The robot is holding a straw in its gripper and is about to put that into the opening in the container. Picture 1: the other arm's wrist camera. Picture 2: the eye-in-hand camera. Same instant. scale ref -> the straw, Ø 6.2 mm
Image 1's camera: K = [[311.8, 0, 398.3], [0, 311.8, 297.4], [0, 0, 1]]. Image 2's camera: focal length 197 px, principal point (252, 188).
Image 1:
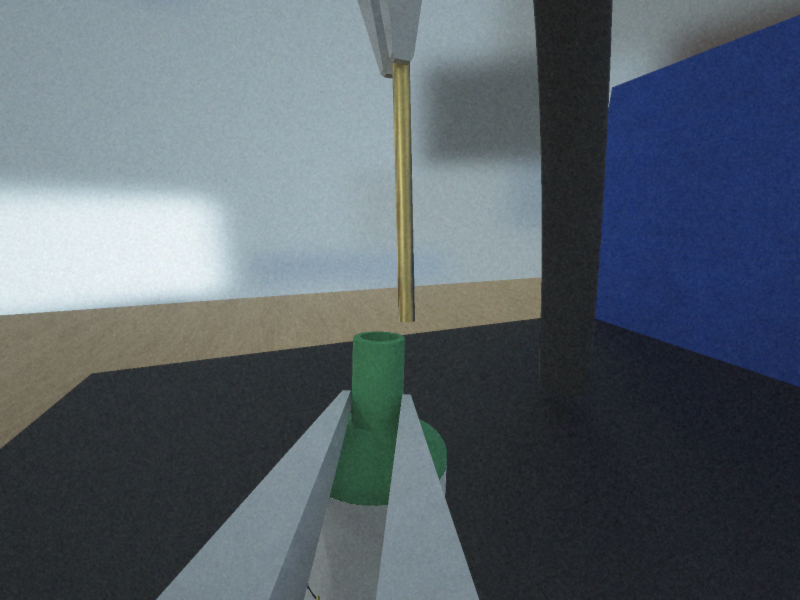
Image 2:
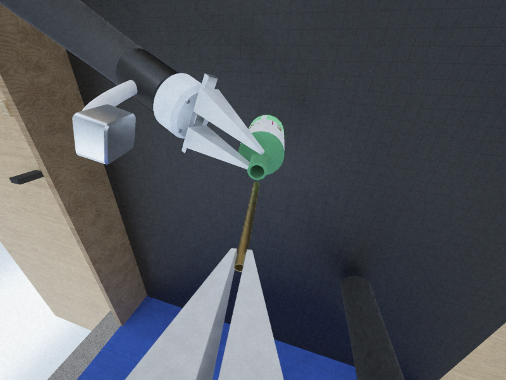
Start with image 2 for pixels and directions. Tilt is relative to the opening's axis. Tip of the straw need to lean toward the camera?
Yes
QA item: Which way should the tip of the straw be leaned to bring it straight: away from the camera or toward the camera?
The tip should be leaned 3° toward the camera.
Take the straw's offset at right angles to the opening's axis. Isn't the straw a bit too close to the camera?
No
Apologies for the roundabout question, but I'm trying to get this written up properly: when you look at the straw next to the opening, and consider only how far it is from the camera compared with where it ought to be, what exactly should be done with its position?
Move it closer to the camera
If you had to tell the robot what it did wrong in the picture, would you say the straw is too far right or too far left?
I'd say it's too far right.
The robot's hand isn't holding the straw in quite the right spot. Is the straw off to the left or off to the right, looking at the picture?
It's off to the right.
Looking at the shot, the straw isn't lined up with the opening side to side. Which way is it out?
Right
